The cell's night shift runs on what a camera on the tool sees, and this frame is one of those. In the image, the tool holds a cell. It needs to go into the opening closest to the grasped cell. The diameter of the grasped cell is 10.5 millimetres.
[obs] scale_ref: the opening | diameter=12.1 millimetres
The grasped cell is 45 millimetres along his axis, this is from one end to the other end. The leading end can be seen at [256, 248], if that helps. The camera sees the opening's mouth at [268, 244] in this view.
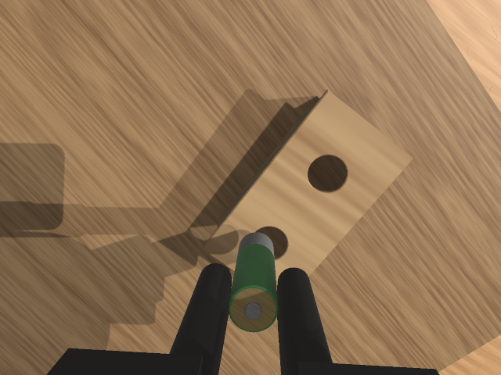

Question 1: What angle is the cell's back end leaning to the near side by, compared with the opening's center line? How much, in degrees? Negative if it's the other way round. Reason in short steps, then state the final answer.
Leading end at [256, 248]
30 mm back along its center line: [254, 285]
If it were straight, that would be at [254, 300]
The difference has a component of 14.8 px to the near side
At about 3.71 px/mm, that's 14.8 / 3.71 = 4.0 mm
Its back end leans asin(4.0 / 30) = 8° that way, so its leading end points to the far side
Final answer: +8
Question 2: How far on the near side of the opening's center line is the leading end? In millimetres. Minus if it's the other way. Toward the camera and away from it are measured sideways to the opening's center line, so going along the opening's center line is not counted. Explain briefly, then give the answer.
Leading end at [256, 248], opening at [268, 244]
Gap along the axis ≈ 9.7 mm
Pushed straight in, it lands at [256, 236]
Its miss has a component of 7.9 px to the near side
Scale that way ≈ 2.85 px/mm
Offset = 7.9 / 2.85 = 2.8 mm
Final answer: +2.8
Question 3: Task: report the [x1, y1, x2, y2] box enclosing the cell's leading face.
[239, 232, 272, 264]
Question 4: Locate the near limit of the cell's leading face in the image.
[256, 232]
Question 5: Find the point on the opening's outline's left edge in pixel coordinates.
[250, 244]
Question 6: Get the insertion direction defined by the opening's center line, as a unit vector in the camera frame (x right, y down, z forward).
[0.03, -0.29, 0.96]
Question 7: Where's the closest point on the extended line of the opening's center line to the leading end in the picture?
[269, 257]
